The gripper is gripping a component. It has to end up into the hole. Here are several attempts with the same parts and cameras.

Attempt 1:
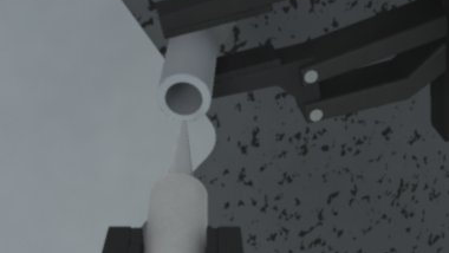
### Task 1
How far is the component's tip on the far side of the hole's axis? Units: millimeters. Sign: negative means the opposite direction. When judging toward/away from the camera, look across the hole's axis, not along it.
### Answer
-2.0
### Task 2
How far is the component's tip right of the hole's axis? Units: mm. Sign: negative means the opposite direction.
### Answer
+1.2
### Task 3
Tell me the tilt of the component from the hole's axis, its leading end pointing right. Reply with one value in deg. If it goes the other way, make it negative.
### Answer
-3

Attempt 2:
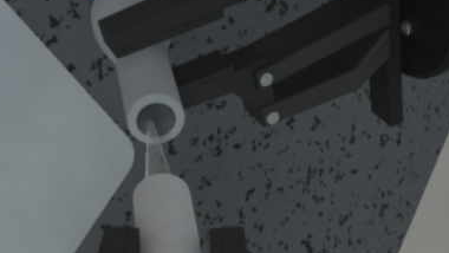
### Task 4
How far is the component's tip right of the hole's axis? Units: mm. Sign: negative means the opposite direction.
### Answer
-1.8
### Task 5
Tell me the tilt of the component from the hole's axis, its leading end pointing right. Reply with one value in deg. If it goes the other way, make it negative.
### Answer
+2

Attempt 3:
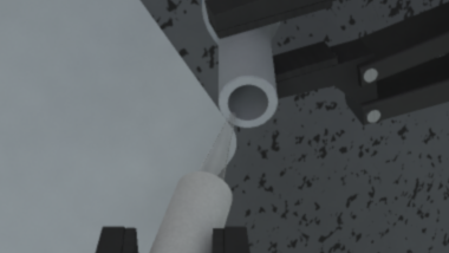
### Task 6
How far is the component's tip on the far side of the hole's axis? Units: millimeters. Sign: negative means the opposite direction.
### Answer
+2.9
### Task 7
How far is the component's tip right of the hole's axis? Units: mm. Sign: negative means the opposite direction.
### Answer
-4.3
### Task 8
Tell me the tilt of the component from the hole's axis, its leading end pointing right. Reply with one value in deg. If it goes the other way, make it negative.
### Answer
+13
